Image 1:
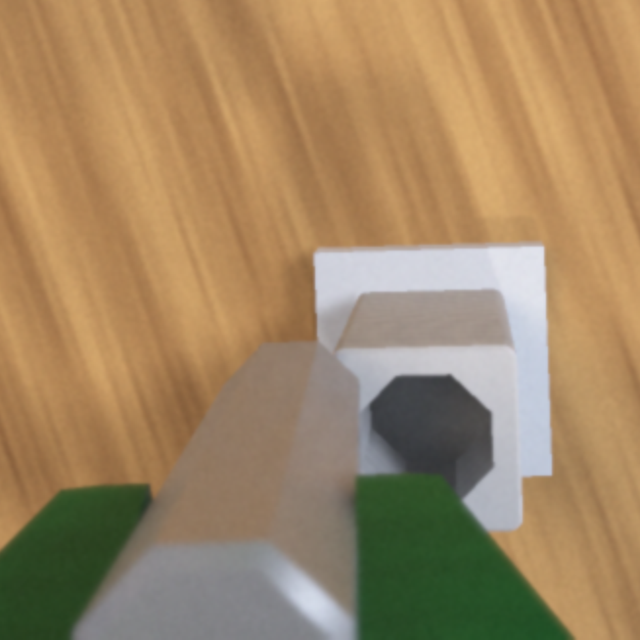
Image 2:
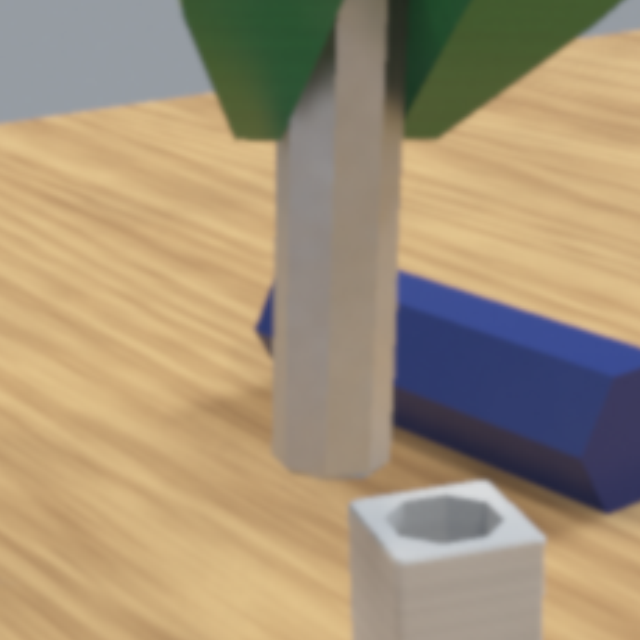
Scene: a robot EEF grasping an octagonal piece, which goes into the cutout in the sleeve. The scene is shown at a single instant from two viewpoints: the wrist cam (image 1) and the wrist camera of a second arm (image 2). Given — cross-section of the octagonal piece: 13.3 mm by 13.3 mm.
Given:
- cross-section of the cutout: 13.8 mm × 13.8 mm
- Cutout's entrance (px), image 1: (425, 440)
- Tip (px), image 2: (330, 465)
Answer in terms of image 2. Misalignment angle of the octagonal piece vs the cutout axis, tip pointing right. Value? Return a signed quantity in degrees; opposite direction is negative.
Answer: -3
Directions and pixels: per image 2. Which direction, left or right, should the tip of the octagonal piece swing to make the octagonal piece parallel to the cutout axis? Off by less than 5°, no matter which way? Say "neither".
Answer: neither
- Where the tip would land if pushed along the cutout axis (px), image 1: (302, 389)
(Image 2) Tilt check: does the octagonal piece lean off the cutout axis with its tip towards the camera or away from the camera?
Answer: Towards
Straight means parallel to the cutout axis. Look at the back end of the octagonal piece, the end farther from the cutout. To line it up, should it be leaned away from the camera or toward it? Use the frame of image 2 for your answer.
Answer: Toward it
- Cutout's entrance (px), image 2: (444, 518)
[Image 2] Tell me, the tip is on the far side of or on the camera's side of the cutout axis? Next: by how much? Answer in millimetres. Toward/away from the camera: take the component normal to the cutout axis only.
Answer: 1.2 mm to the far side
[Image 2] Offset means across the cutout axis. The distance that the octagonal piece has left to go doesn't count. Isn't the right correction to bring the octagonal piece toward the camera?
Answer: Yes
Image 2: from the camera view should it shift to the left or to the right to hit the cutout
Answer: to the right
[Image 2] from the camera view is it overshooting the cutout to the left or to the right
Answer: to the left
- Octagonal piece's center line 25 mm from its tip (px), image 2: (336, 259)
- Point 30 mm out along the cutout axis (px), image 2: (443, 280)
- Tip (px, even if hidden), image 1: (293, 407)
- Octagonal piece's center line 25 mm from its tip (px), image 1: (273, 478)
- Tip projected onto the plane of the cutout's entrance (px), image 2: (332, 516)
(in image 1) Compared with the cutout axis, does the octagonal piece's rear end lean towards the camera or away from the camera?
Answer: Towards
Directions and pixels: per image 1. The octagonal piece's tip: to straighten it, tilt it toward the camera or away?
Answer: Toward, by 5°.
